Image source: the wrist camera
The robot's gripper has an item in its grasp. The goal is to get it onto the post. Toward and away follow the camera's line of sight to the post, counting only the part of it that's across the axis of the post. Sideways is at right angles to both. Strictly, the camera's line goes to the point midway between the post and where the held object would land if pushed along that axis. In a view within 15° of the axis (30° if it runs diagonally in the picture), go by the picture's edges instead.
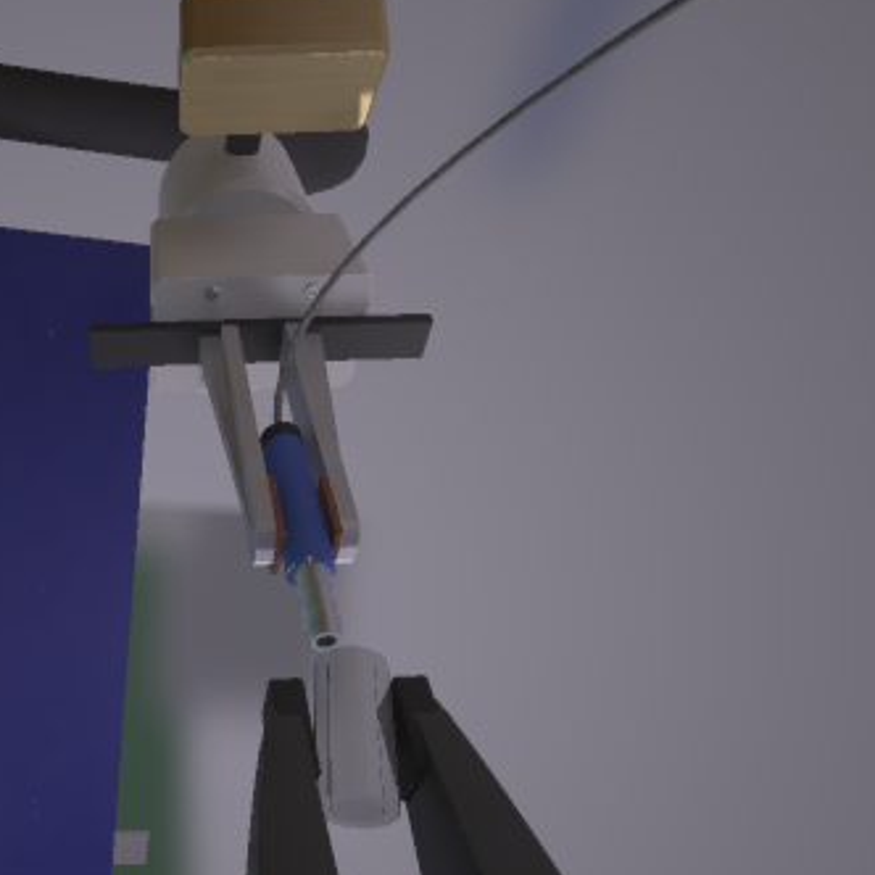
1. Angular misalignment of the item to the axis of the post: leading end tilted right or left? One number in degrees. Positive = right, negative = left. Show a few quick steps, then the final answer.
Leading end at [350, 666]
30 mm back along its center line: [356, 803]
If it were straight, that would be at [385, 805]
The difference has a component of 28.0 px left
At about 5.8 px/mm, that's 28.0 / 5.8 = 4.8 mm
Its tail end leans asin(4.8 / 30) = 9° that way, so its leading end points right
Answer: 9
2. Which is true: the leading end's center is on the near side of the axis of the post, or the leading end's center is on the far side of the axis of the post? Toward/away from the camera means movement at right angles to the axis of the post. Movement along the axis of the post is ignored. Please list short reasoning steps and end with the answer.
Leading end at [350, 666], post at [326, 641]
Gap along the axis ≈ 10.6 mm
Pushed straight on, it lands at [340, 626]
Its miss has a component of 11.9 px to the near side
Scale that way ≈ 2.63 px/mm
Offset = 11.9 / 2.63 = 4.5 mm
Answer: near side
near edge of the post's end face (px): [324, 632]
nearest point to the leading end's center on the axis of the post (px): [335, 681]
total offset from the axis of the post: 5.9 mm
